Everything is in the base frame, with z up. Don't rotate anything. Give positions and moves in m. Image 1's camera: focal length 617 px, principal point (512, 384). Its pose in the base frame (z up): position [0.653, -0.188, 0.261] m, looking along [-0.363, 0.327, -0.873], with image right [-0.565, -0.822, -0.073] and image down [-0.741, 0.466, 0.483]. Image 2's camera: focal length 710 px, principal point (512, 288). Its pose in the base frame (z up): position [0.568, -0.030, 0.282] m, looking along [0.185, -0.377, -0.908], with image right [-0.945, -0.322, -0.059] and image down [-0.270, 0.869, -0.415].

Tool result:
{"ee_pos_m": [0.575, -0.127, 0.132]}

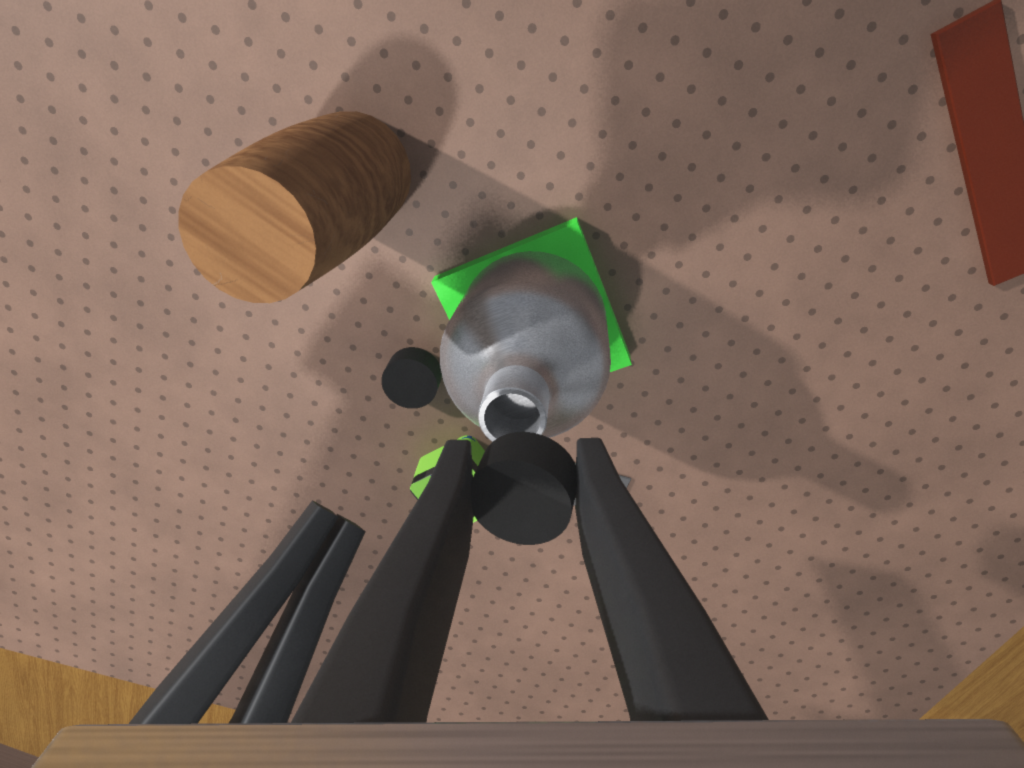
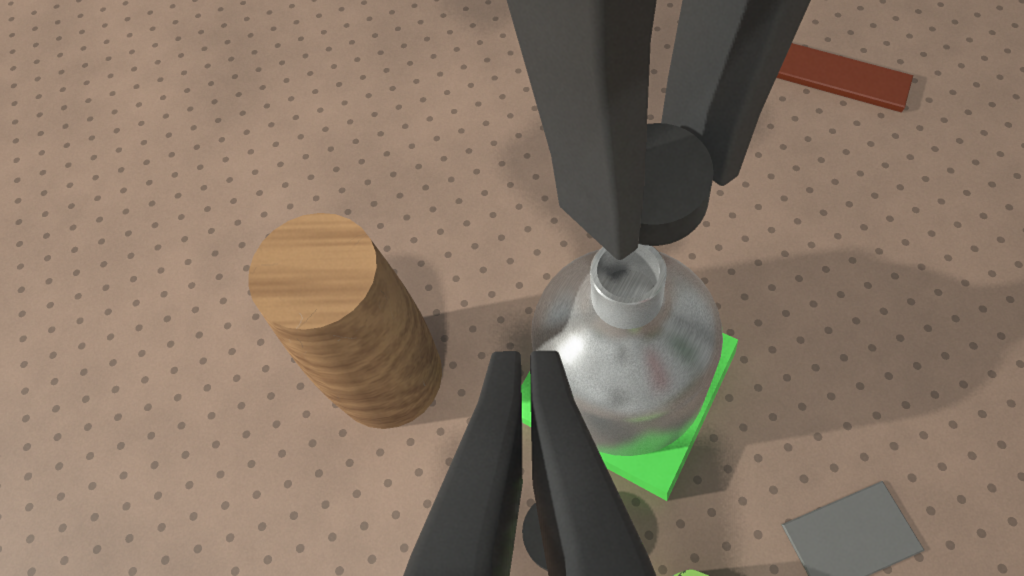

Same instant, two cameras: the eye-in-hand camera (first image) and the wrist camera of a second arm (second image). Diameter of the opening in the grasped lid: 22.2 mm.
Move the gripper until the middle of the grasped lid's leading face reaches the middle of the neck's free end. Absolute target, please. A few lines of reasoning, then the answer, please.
Now at [0.575, -0.127, 0.132]
Move by [0.002, 0.007, -0.030]
x: 0.575 + 0.002 = 0.577
y: -0.127 + 0.007 = -0.120
z: 0.132 - 0.030 = 0.102
Answer: [0.577, -0.120, 0.102]
